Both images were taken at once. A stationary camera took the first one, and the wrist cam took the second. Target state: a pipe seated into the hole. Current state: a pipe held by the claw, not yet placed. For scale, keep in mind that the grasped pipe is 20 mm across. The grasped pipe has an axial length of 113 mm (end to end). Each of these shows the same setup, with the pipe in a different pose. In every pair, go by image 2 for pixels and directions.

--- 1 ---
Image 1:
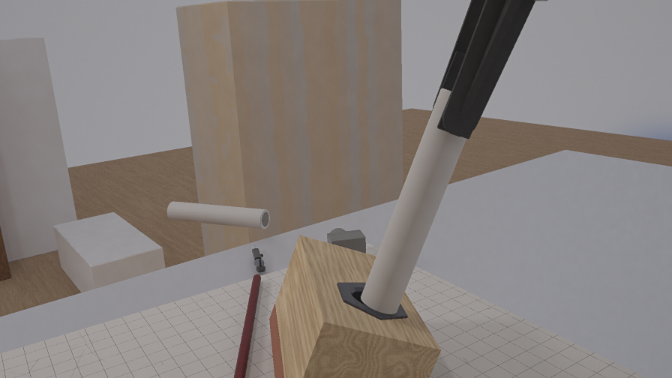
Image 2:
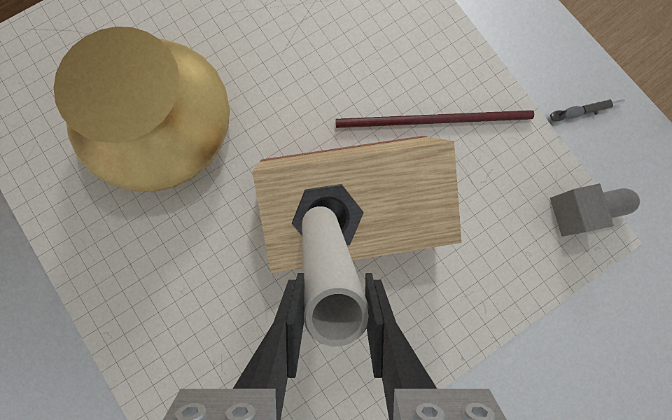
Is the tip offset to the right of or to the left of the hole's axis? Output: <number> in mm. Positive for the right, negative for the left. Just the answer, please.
-4.5
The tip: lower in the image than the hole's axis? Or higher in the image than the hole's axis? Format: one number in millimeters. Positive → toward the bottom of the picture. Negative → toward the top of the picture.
3.2
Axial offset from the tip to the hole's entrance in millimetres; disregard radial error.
0.1 mm

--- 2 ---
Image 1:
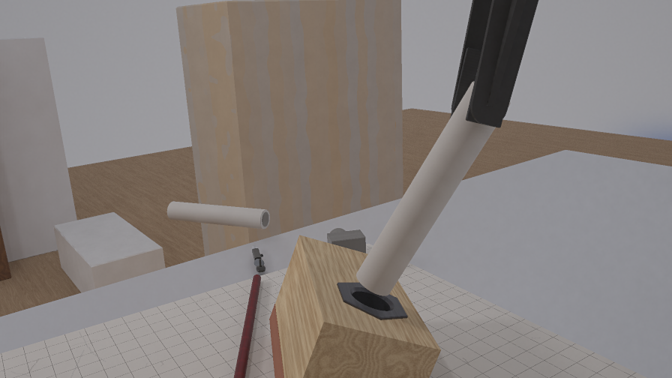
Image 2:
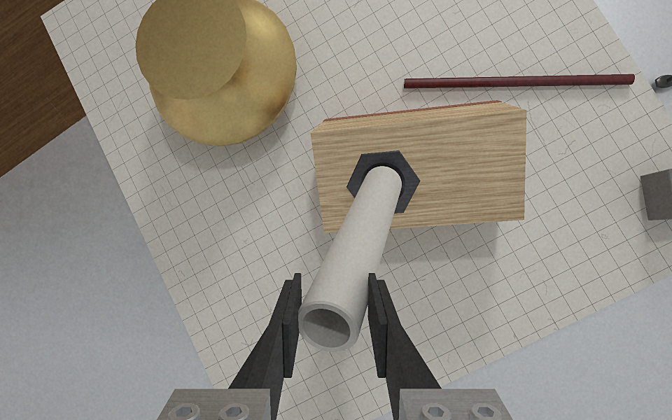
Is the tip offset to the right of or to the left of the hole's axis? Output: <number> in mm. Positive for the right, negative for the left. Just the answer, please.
0.0
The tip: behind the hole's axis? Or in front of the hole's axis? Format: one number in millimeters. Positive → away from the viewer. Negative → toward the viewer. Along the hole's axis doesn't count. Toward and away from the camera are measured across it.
-2.6
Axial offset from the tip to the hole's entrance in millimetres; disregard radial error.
8.3 mm

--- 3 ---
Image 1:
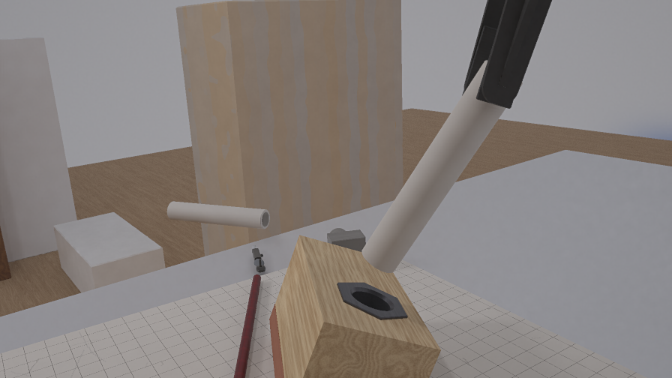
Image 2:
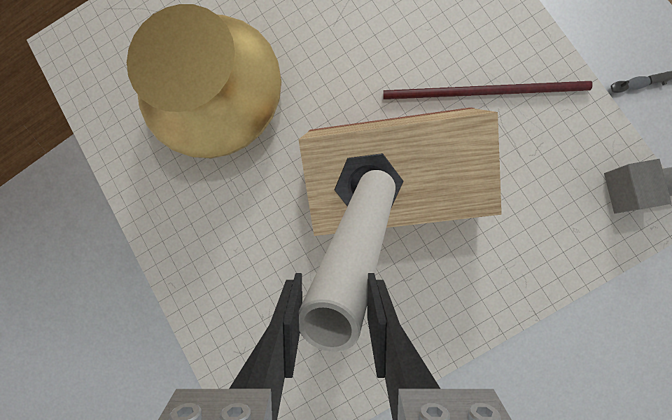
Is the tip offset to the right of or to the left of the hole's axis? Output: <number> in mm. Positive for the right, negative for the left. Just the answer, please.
4.0
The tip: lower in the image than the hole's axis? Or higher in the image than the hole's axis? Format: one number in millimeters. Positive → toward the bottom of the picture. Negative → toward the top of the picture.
-3.5
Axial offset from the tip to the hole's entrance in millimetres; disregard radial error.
19.7 mm

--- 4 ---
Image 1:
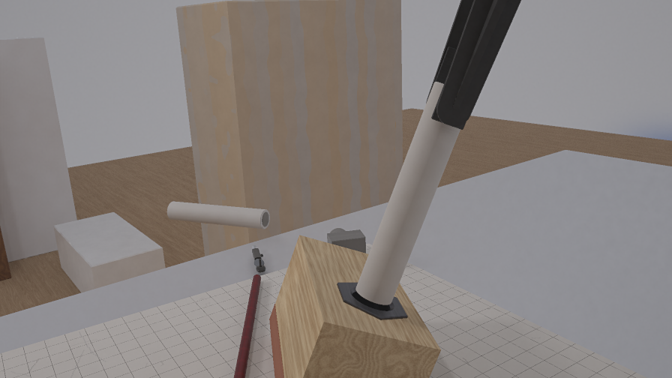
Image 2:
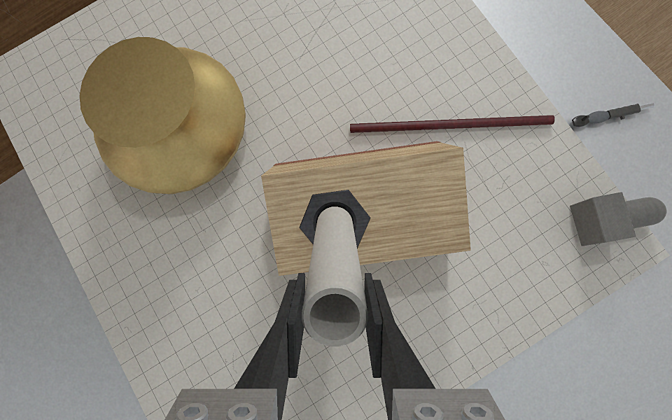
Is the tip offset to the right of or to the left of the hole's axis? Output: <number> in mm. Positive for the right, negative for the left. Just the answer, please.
0.0
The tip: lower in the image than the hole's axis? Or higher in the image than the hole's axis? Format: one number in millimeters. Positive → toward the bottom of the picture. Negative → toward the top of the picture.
0.0
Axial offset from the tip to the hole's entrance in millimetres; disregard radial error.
2.2 mm

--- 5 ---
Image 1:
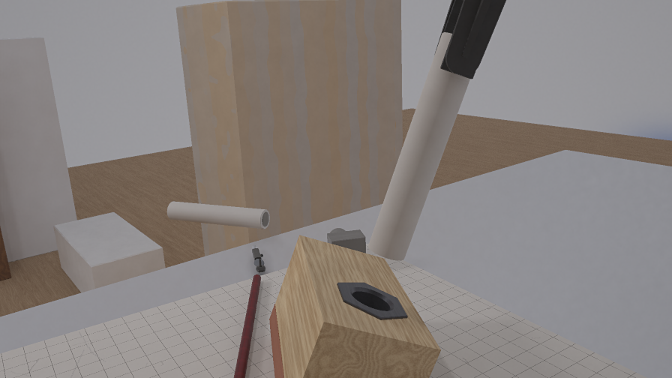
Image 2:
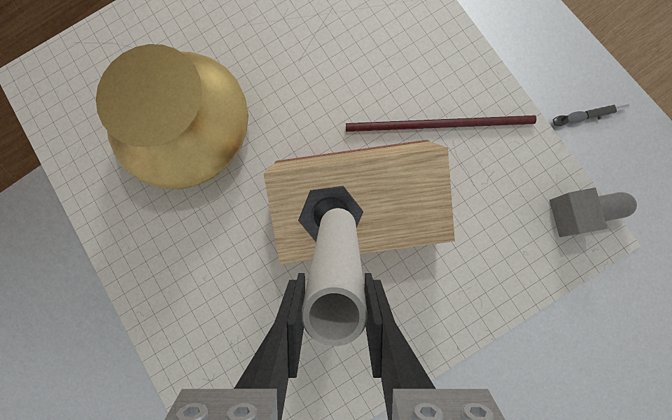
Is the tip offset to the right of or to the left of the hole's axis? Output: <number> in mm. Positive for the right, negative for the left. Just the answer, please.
4.3
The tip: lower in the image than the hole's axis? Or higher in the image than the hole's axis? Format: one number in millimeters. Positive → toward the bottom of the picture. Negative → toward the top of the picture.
-1.1
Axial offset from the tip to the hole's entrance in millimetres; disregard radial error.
25.3 mm

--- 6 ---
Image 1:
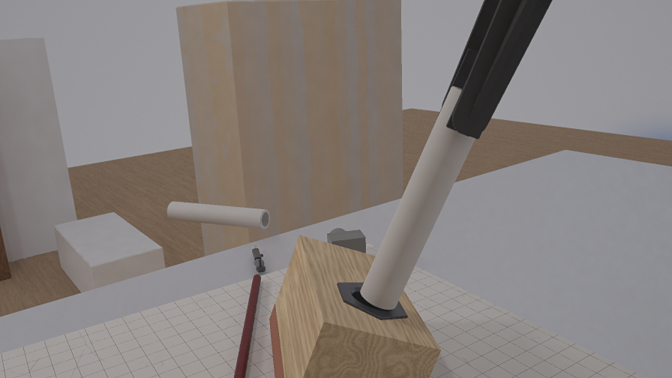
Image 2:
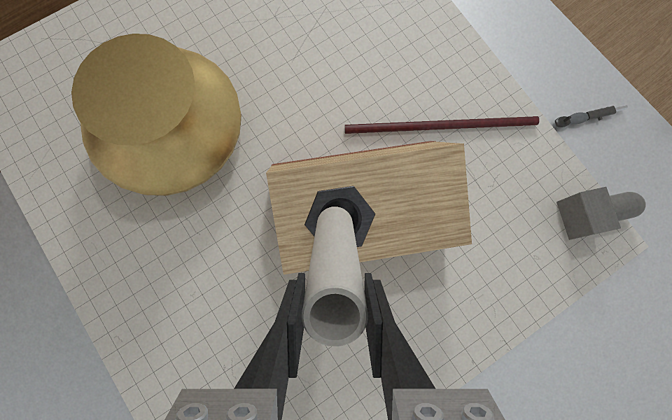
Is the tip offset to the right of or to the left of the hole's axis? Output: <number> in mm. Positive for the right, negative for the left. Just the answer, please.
-3.3
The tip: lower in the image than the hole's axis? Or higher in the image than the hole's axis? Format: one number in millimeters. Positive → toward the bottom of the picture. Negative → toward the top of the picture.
2.0
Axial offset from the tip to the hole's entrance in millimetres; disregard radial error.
2.6 mm
